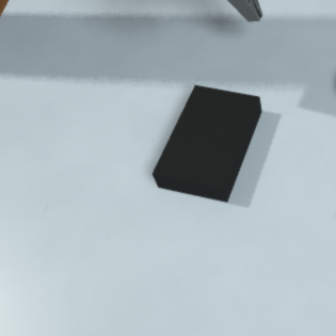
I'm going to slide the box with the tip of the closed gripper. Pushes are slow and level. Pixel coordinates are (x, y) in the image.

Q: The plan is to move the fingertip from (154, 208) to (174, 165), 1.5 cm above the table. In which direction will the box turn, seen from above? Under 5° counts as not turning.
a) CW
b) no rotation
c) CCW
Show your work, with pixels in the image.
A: In the image, it goes mostly up.
The center of mass is at (210, 140).
The push's line passes left of the center of mass.
Pushing up, left of the center of mass, turns it clockwise.
Answer: a
